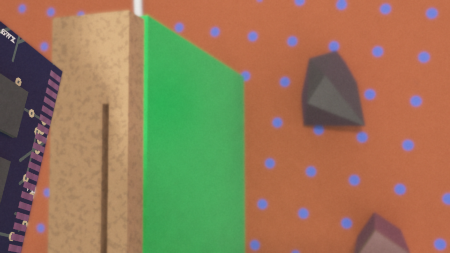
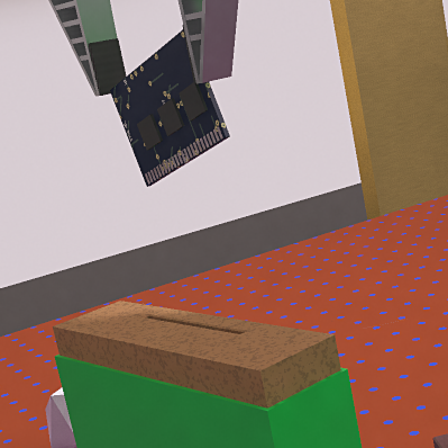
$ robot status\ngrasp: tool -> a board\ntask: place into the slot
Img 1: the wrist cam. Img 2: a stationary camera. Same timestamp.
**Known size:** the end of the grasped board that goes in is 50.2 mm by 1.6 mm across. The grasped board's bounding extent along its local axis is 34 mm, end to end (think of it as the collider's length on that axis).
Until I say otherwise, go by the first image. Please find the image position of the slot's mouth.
(103, 186)

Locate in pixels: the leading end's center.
(34, 183)

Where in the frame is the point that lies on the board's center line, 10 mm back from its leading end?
(0, 169)

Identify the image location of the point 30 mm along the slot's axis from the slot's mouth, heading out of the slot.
(38, 193)

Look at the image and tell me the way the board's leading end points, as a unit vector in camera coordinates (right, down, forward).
[0.27, 0.36, 0.89]

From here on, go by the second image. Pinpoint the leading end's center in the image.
(186, 163)

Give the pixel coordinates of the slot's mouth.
(191, 323)

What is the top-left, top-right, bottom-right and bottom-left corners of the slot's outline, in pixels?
(143, 316), (149, 314), (245, 331), (240, 333)

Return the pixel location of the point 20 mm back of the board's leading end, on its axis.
(163, 103)

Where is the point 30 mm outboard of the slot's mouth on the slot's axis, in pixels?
(171, 230)

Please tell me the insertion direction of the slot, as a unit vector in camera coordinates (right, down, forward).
[0.18, 0.96, 0.21]

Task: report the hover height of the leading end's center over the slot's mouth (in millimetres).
48.0

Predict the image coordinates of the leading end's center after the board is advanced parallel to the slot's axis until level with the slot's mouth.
(216, 309)

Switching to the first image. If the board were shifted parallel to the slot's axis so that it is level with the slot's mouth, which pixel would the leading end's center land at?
(141, 175)

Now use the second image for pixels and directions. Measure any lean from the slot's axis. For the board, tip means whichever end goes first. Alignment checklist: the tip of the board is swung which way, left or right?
right

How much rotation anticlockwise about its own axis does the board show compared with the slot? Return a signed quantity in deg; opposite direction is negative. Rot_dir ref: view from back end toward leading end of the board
-1

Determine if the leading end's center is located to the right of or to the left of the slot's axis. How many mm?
8.6 mm right

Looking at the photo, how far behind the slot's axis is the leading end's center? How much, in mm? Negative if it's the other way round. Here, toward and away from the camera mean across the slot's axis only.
10.0

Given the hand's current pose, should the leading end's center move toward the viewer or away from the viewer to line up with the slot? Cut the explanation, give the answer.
Toward

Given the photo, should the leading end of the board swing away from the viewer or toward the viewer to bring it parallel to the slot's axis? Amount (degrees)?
15° away

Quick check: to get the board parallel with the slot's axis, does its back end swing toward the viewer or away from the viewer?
Toward

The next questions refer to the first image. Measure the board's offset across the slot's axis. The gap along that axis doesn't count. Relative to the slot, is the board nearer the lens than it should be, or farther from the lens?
Nearer
